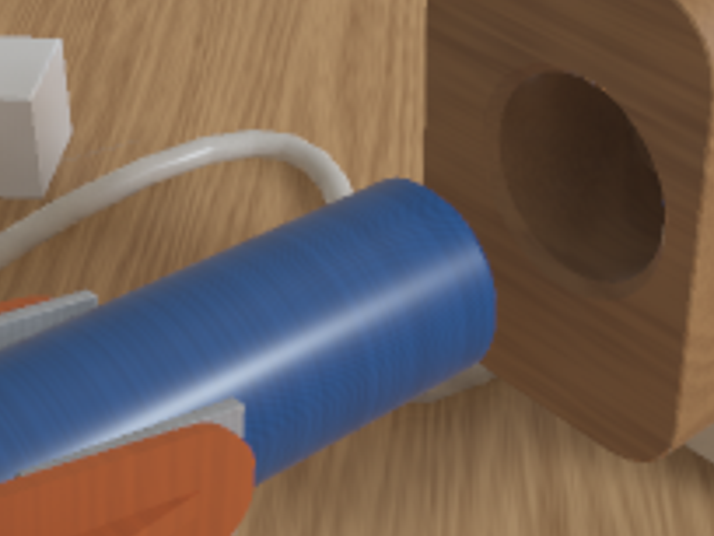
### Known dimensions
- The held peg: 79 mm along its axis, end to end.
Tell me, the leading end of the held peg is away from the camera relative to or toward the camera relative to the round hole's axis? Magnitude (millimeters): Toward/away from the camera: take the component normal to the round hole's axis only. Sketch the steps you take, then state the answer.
Tip at (432, 270), round hole at (569, 183)
Gap along the axis ≈ 17.1 mm
Pushed straight in, it lands at (519, 225)
Its miss has a component of 63.6 px away from the camera
Scale that way ≈ 4.37 px/mm
Offset = 63.6 / 4.37 = 14.6 mm
Answer: away, 14.6 mm

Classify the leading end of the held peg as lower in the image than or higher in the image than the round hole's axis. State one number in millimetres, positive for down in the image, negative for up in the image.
+2.1

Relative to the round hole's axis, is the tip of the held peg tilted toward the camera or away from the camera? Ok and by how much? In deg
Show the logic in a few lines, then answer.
If it were straight, the held peg would be seen about 56° from end-on
It's seen about 54° from end-on
Its back end leans 56 - 54 = 2° toward the camera, so its tip points away from the camera
Answer: away, 2°
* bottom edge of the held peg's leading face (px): (472, 349)
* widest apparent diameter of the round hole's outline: 226 px
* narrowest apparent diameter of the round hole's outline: 143 px
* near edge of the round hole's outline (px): (636, 148)
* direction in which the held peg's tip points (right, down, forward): [0.73, -0.32, 0.60]
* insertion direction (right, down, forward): [0.74, -0.34, 0.58]
